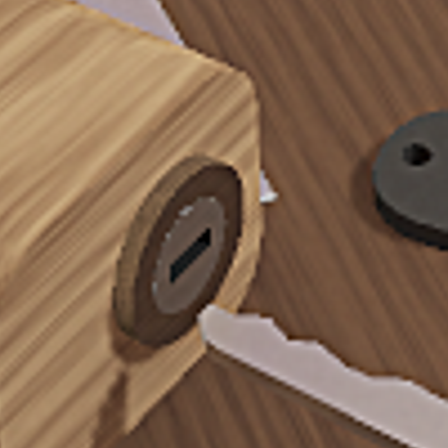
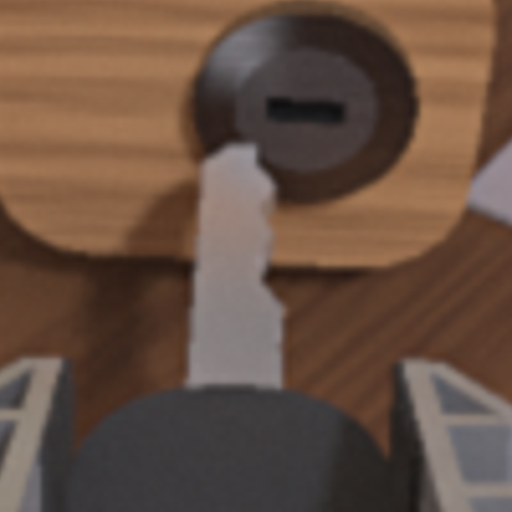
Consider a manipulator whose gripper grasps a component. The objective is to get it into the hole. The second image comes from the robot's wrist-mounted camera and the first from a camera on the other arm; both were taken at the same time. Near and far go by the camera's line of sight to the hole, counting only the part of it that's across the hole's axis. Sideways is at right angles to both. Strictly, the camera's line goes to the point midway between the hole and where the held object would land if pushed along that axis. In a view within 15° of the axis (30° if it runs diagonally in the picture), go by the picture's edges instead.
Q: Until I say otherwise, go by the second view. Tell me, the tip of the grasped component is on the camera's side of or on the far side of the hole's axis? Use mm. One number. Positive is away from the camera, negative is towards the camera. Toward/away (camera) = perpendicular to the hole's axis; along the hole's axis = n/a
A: 1.0
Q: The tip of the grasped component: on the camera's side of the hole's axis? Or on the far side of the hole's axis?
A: Far side
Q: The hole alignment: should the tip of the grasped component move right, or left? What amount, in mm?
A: 5.5 mm right
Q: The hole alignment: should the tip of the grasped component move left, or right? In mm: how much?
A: 5.5 mm right
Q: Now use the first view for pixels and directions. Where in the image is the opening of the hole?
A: (189, 255)
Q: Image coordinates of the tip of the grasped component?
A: (205, 317)
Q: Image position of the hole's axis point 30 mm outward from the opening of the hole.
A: (430, 370)
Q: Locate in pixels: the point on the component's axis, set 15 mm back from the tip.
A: (324, 377)
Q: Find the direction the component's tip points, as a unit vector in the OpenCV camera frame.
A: [-0.81, -0.24, 0.53]
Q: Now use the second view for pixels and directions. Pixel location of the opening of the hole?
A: (305, 111)
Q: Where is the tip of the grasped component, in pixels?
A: (244, 156)
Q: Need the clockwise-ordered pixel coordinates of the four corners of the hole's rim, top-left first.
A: (266, 96), (346, 101), (344, 125), (264, 121)
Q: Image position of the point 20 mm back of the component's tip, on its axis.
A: (239, 295)
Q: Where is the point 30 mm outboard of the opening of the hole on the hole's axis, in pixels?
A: (312, 319)
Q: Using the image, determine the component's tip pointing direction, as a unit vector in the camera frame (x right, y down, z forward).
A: [0.03, -0.64, 0.77]
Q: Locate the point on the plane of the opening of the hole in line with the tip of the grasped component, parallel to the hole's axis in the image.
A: (245, 120)
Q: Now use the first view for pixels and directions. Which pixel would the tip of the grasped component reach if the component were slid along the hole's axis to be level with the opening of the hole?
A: (160, 295)
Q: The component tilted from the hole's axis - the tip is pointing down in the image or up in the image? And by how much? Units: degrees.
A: 0.5° up
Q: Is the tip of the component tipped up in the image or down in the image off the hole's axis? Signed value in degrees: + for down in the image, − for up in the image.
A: -0.5
